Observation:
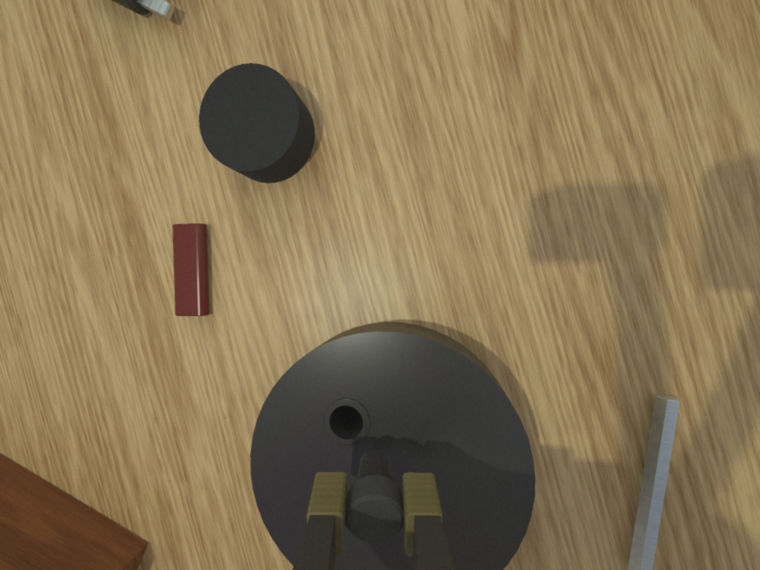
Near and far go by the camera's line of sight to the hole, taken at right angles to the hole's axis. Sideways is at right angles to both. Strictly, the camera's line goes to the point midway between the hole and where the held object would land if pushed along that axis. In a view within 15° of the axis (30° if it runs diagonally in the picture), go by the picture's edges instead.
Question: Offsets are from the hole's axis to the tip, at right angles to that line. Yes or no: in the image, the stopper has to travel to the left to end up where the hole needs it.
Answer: Yes
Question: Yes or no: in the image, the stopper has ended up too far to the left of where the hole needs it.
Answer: No
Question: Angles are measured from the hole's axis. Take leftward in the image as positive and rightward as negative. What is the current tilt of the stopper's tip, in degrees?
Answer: 12°
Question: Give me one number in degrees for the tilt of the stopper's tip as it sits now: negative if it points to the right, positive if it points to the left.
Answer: +12°
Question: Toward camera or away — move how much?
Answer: 4.3 mm toward the camera.
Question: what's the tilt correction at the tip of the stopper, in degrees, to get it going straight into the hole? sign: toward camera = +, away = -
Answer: -9°
